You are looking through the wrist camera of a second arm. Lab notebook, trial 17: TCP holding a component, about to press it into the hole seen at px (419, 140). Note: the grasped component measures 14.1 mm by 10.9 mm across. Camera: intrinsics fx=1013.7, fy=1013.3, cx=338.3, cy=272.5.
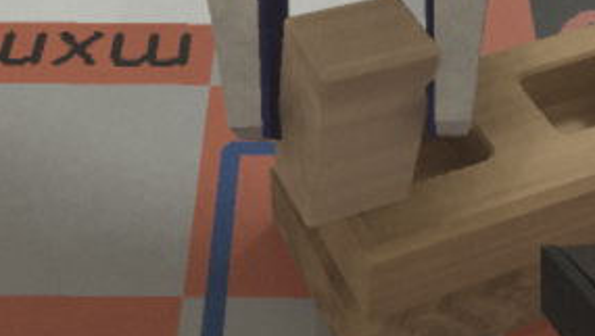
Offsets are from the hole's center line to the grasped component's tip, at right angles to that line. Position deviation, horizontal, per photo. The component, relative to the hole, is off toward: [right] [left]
Left

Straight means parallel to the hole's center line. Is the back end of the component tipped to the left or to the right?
right

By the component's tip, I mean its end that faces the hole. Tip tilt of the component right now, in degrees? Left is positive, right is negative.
+5°

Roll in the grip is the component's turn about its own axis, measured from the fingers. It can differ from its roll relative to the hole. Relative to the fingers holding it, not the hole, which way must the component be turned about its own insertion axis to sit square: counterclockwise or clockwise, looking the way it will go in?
Clockwise

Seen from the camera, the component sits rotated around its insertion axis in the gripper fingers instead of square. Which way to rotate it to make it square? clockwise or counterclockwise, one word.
clockwise

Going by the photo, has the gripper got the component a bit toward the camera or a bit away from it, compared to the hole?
A bit toward the camera, 9.7 mm.

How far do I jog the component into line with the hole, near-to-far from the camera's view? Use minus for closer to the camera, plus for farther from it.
+9.7 mm
